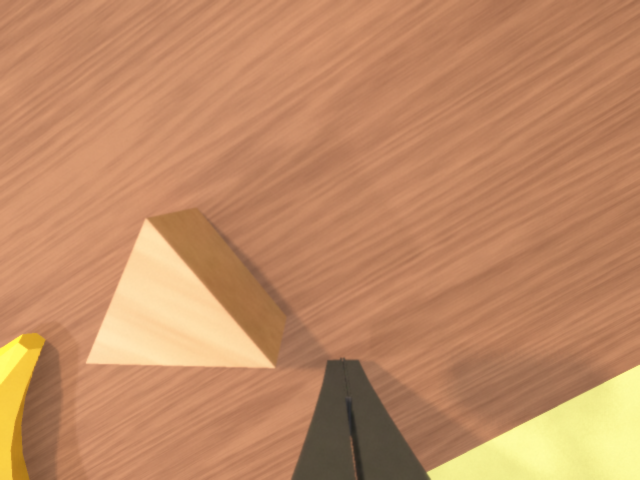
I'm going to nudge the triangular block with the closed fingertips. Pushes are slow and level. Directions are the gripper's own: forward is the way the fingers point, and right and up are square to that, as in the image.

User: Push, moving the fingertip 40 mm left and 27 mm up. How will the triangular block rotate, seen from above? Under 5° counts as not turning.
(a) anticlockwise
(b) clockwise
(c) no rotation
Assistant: a
